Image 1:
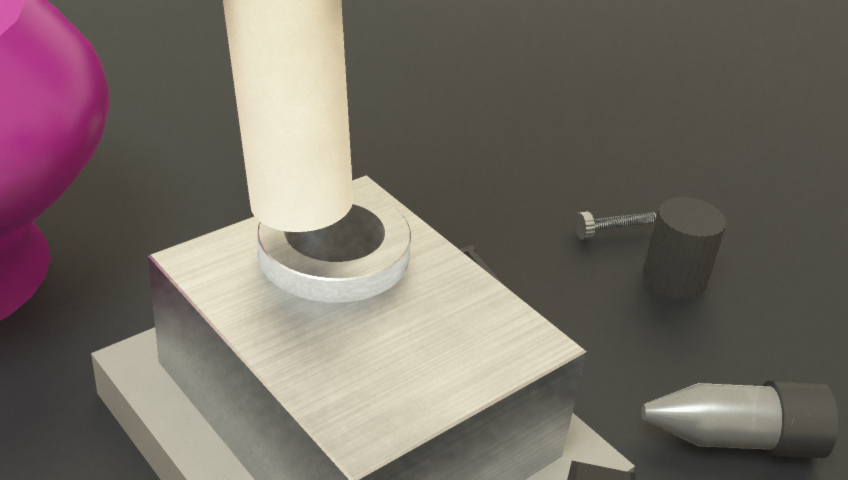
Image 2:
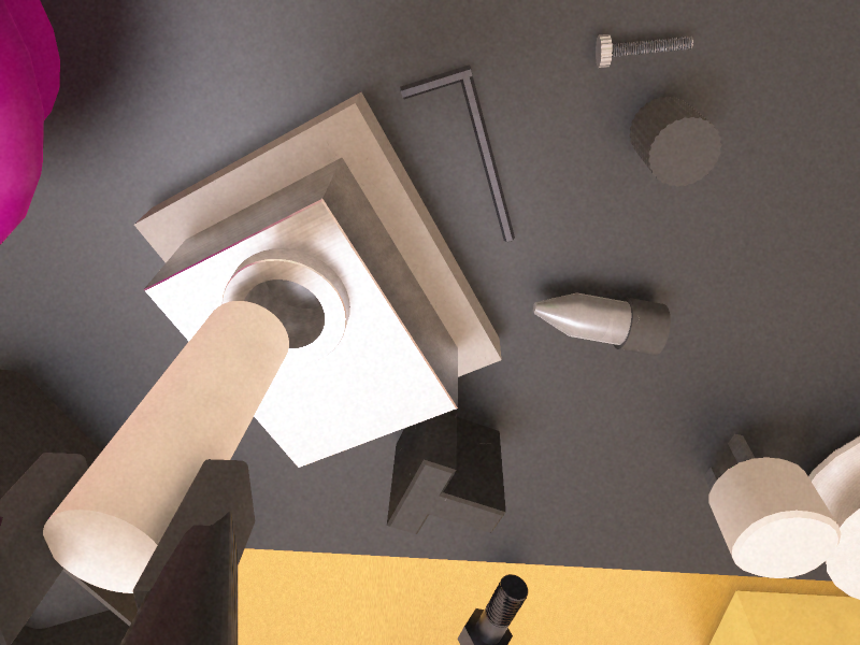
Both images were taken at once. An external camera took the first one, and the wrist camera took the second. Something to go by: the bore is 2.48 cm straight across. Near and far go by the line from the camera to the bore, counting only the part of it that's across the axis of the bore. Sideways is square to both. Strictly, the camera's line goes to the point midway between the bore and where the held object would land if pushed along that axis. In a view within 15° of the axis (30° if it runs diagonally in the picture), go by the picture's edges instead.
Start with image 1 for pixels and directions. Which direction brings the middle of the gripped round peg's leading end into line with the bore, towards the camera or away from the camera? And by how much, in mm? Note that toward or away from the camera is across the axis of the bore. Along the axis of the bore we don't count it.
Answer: 2.1 mm away

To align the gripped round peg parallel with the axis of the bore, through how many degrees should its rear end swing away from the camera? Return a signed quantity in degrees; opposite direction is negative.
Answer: 0

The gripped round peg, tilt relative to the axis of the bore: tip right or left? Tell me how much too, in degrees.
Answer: 5° right

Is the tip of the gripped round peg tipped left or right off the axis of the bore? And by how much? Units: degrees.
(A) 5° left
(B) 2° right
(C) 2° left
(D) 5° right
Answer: D

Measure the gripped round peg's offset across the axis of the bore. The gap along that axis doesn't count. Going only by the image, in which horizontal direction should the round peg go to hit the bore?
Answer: Rightward
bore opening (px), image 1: [334, 230]
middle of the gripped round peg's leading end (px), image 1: [302, 200]
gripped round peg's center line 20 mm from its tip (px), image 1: [295, 129]
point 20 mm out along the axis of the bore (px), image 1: [337, 162]
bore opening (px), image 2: [284, 315]
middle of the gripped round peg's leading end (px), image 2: [248, 337]
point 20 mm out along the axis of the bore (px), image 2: [267, 354]
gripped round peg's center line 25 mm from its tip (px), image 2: [212, 391]
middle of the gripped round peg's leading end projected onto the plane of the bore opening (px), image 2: [257, 317]
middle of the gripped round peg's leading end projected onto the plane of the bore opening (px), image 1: [301, 235]
